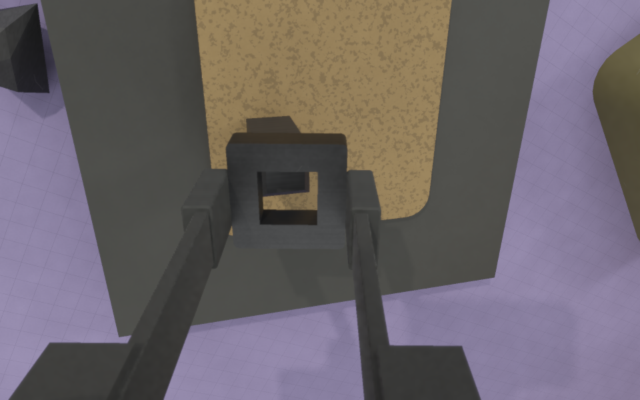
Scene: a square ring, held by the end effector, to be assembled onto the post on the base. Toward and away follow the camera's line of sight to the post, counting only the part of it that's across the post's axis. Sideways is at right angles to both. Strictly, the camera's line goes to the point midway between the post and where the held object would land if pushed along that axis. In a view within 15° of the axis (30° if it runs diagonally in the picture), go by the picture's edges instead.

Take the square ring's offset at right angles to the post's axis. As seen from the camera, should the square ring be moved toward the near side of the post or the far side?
near

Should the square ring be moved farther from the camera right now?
No

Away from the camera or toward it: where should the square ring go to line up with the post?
Toward it

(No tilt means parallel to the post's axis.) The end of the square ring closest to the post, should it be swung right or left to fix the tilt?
It should be swung left.

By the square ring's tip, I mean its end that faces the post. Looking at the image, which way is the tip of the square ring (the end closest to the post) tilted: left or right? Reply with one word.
right

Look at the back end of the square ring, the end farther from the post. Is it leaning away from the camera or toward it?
Toward it
